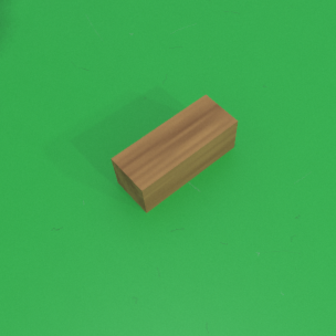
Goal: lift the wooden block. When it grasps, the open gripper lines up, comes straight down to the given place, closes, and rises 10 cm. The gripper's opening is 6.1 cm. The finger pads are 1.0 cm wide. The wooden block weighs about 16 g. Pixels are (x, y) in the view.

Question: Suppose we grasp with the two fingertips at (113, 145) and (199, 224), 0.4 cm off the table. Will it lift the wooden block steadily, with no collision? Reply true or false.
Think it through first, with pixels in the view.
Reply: Way in: clear.
The fingers overlap it by 1.7 cm from their tips.
Width at the pads: 2.1 cm
Once gripped, the pads press on it head-on.
Weight: about 16 g
Center of mass: (176, 152), 1.7 cm horizontally from the middle of where it's gripped
The pads can hold that.
Answer: true
